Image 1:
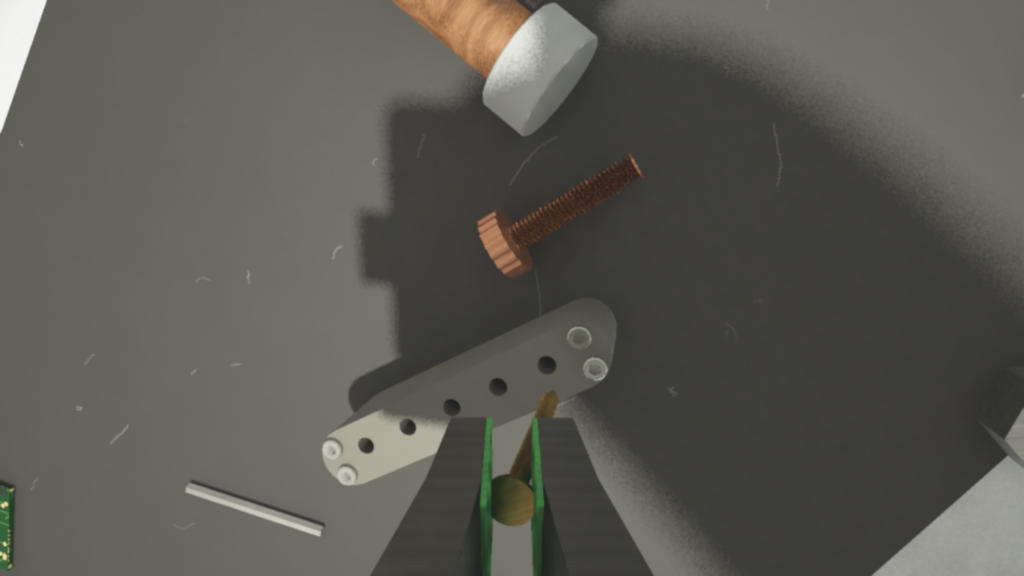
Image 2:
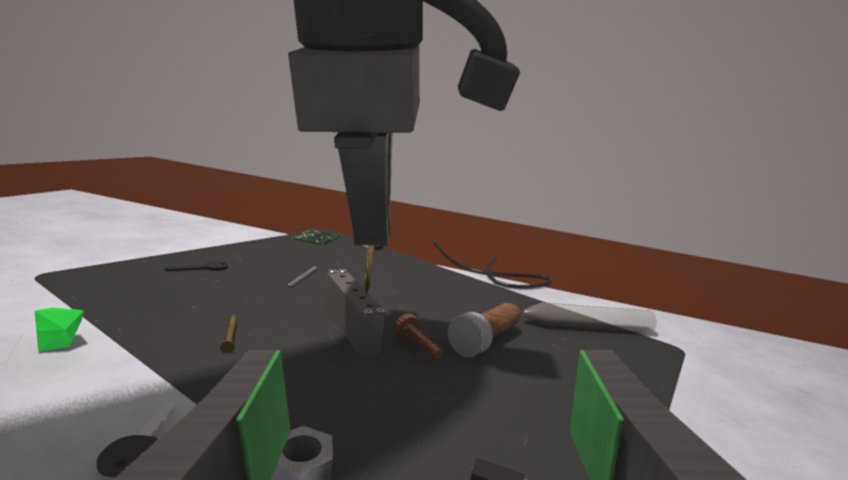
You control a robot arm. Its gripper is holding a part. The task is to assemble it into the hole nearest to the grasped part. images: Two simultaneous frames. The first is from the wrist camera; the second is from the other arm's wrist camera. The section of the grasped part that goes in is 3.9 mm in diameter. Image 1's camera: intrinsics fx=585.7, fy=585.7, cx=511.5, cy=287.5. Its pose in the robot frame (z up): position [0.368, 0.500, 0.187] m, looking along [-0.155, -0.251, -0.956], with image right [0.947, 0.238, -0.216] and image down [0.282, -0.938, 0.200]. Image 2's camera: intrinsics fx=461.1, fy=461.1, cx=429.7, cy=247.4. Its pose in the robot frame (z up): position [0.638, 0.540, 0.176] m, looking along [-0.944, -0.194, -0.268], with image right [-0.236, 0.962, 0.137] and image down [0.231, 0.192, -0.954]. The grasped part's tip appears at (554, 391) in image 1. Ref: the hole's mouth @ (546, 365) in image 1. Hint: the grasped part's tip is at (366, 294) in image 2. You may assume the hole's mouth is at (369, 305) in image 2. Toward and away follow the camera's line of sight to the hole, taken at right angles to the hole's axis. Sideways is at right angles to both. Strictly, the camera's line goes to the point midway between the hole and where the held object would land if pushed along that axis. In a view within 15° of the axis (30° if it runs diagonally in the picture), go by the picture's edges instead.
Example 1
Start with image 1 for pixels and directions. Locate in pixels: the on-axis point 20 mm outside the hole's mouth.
(532, 395)
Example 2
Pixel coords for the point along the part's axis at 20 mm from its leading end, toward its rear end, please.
(539, 427)
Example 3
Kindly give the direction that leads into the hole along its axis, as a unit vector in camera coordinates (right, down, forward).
[0.22, -0.20, 0.96]
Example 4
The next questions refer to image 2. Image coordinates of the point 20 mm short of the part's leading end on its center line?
(369, 266)
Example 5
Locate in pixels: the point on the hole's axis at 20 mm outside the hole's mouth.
(372, 278)
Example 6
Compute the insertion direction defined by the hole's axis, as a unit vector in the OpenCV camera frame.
[-0.14, 0.95, 0.27]
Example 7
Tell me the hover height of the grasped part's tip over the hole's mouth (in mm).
9.5
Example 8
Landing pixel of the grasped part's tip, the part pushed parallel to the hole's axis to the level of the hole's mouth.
(364, 307)
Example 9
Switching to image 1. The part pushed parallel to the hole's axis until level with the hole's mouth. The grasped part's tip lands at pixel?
(559, 377)
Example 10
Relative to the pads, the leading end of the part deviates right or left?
right
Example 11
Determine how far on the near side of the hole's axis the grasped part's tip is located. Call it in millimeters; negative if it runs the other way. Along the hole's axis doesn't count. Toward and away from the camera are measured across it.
-1.5
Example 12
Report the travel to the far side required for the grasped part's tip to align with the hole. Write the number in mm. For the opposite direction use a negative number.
-1.5
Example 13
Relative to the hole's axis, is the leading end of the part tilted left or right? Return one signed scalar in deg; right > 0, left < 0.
0.0
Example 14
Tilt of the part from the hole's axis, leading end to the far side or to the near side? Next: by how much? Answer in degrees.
0.2 deg to the near side
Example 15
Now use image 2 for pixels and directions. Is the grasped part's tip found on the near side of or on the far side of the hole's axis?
near side
